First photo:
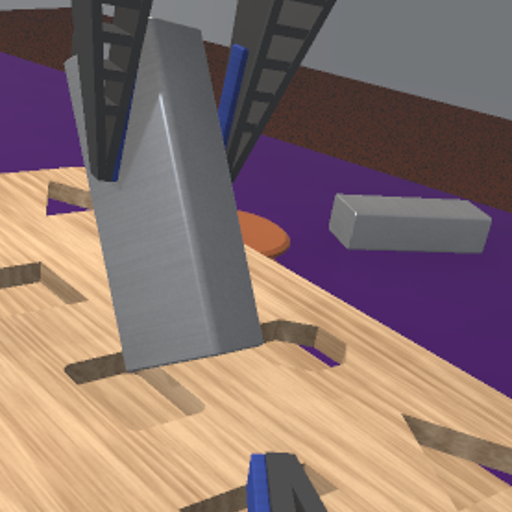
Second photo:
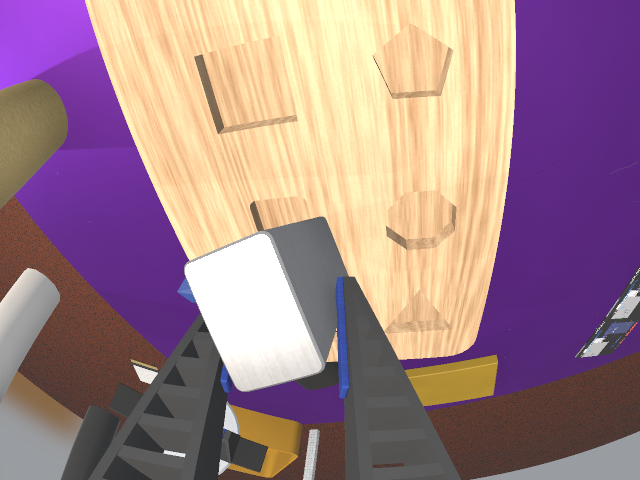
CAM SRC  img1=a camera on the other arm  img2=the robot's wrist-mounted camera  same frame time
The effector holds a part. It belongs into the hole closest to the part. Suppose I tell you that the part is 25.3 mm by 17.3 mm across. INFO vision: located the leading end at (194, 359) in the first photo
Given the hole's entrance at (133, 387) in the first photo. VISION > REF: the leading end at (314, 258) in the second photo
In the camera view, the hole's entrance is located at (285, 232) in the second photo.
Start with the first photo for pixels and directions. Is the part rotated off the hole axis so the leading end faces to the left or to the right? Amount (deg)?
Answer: right, 19 deg
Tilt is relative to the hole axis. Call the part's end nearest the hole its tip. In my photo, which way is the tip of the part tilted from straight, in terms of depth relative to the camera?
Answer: Toward the camera
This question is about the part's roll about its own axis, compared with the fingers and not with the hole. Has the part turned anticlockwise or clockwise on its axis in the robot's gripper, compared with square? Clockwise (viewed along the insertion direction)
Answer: anticlockwise
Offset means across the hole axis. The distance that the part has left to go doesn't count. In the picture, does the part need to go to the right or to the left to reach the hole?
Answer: It needs to go to the left.
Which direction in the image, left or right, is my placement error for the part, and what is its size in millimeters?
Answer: Right, 12.0 mm
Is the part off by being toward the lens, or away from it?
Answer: Away from the lens, 1.4 mm.
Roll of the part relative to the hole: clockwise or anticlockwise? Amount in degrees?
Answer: anticlockwise, 16 deg
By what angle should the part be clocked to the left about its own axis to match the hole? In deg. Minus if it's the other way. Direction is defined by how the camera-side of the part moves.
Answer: 16
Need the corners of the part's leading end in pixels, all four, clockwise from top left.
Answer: (126, 373), (174, 362), (264, 345), (217, 355)
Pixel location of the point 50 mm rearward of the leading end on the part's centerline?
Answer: (146, 121)
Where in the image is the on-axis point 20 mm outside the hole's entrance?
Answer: (142, 301)
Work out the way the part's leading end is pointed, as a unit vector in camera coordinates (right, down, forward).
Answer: [0.20, 0.98, 0.02]
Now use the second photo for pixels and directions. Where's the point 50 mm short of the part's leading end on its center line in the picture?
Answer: (276, 295)
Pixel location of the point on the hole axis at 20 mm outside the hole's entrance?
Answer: (274, 271)
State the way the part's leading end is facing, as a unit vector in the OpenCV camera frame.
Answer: [0.16, -0.10, 0.98]
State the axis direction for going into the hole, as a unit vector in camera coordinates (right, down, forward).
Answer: [0.11, -0.63, 0.77]
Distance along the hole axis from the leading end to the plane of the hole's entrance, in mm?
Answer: 7.8 mm
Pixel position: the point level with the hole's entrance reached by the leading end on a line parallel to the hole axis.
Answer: (317, 243)
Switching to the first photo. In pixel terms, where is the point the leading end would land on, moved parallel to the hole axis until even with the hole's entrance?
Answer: (190, 391)
